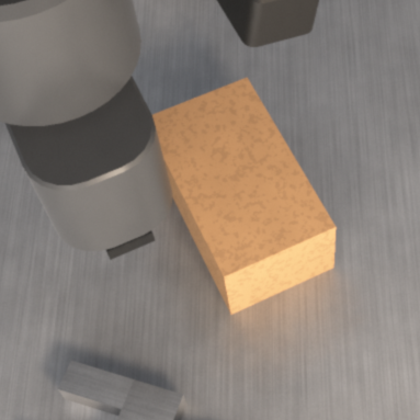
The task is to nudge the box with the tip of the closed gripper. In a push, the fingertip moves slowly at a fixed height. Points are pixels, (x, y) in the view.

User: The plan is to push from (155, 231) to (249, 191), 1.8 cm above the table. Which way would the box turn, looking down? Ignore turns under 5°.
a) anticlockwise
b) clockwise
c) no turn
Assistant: c
